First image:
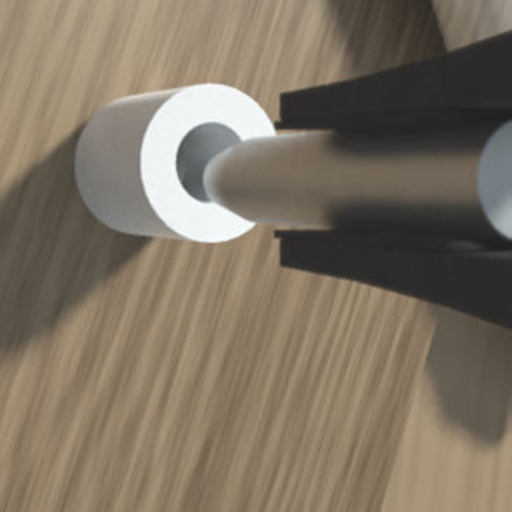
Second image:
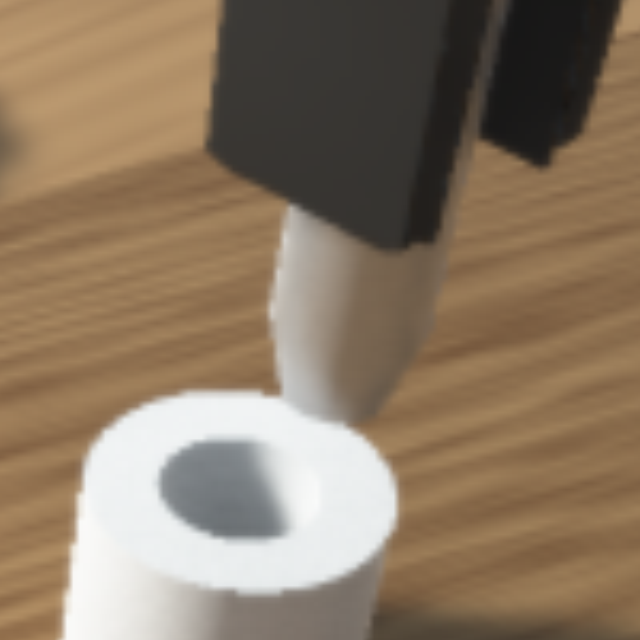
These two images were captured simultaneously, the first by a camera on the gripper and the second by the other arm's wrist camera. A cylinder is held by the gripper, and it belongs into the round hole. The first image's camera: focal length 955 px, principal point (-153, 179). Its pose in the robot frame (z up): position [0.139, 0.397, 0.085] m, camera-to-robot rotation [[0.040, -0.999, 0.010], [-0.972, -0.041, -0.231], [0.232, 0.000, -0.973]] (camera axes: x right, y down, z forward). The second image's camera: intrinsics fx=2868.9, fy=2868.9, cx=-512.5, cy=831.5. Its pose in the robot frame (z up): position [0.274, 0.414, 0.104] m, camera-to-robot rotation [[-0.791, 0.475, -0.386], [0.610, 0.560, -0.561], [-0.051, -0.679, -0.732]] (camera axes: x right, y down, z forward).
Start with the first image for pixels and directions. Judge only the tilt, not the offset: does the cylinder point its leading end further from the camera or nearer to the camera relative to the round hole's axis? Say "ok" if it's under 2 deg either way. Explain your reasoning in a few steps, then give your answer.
Leading end at (228, 179)
30 mm back along its center line: (427, 179)
If it were straight, that would be at (427, 179)
The difference has a component of 0.0 px nearer to the camera
At about 8.94 px/mm, that's 0.0 / 8.94 = 0.0 mm
Its rear end leans asin(0.0 / 30) = 0° that way
So: ok
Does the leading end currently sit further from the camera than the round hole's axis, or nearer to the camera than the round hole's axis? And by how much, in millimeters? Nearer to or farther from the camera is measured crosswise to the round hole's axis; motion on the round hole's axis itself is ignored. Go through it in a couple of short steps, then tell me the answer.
The first image: leading end at (228, 179), round hole at (212, 163)
The second image: leading end at (334, 391), round hole at (239, 488)
Let g be the gap along the axis, d the offset away from the first image's camera, and s the offset downward in the first image
s ≈ 2.2 mm
In the first image it looks 1.8 mm out along the axis: 0.56 g + 0.83 d - 0.01 s = 1.8
In the second image it looks 5.0 mm across the axis (right is positive): -0.84 d + 0.54 s = 5.0
Solving: g = 10.0 mm, d = -4.5 mm
So: 4.5 mm nearer
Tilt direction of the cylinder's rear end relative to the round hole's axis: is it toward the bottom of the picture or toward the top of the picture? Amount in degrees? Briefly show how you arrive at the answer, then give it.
Leading end at (228, 179)
30 mm back along its center line: (427, 179)
If it were straight, that would be at (427, 179)
The difference has a component of 0.0 px toward the top of the picture
At about 10.74 px/mm, that's 0.0 / 10.74 = 0.0 mm
Its rear end leans asin(0.0 / 30) = 0° that way
So: 0 deg
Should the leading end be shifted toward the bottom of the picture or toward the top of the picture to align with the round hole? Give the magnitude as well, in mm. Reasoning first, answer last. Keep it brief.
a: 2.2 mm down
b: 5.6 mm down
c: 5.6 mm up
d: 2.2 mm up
Leading end at (228, 179), round hole at (212, 163)
Gap along the axis ≈ 9.8 mm
Pushed straight in, it lands at (182, 179)
Its miss has a component of 16.4 px toward the bottom of the picture
Scale that way ≈ 7.45 px/mm
Offset = 16.4 / 7.45 = 2.2 mm
So: d
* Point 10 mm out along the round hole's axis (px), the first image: (260, 161)
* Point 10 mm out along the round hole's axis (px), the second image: (260, 373)
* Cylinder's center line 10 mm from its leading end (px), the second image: (360, 268)
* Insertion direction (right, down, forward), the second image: [0.05, 0.68, 0.73]
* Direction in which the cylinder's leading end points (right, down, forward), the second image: [0.05, 0.68, 0.73]
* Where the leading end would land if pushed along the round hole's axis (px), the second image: (311, 503)
